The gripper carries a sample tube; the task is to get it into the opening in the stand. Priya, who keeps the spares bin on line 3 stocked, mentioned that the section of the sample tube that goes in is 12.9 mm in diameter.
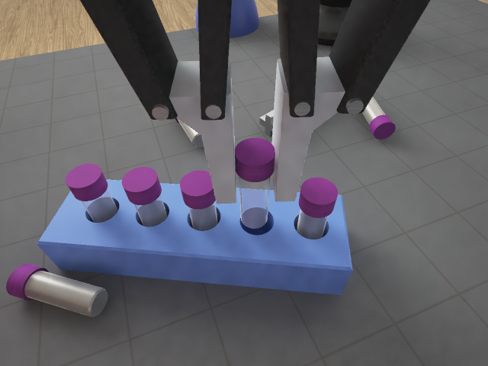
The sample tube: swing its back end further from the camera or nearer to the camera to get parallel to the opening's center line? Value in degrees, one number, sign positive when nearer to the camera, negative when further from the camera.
-1.6
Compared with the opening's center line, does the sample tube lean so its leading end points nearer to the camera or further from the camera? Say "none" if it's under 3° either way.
none
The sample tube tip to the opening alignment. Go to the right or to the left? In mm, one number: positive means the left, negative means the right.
-1.4
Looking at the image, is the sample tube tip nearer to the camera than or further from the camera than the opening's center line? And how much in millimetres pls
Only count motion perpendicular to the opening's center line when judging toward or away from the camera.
nearer, 0.1 mm
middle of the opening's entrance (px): [256, 220]
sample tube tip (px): [254, 218]
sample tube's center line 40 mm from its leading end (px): [254, 158]
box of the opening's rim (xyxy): [239, 207, 273, 235]
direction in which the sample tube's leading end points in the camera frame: [0.02, 0.66, 0.75]
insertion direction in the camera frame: [0.02, 0.68, 0.73]
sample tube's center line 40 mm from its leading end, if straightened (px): [254, 156]
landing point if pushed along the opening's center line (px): [254, 220]
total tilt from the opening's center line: 1.6°
